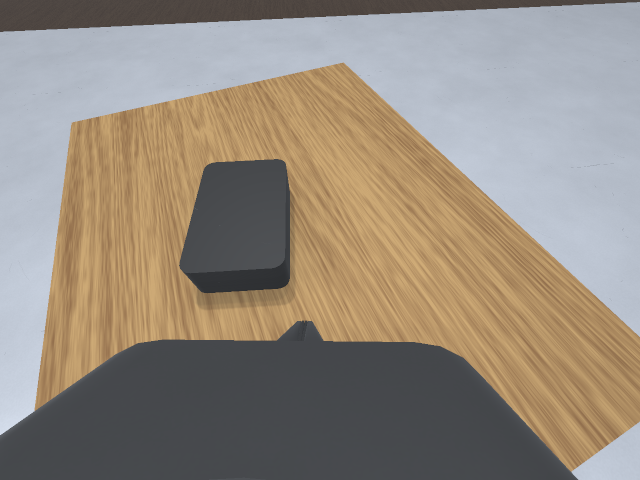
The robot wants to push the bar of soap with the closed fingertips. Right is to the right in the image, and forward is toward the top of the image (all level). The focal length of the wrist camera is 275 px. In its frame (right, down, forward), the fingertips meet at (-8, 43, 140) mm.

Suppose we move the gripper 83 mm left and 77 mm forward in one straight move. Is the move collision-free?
No
